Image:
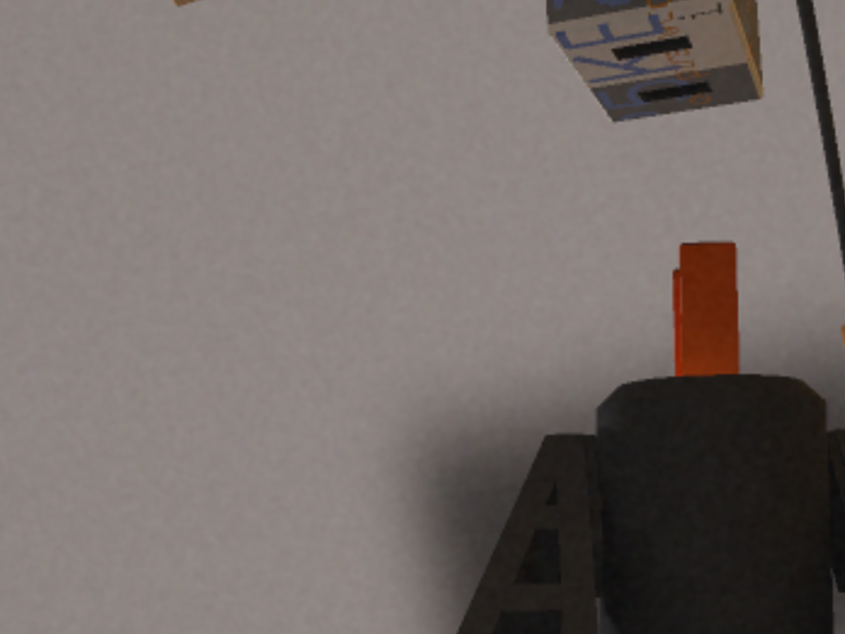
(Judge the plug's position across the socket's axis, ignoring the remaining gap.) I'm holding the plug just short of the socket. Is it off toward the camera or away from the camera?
It's off away from the camera.
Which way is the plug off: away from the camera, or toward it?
away
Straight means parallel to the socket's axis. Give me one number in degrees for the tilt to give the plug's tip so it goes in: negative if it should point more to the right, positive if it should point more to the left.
+2°
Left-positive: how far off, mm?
-2.9 mm
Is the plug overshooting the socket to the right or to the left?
right
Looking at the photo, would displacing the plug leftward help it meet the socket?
Yes
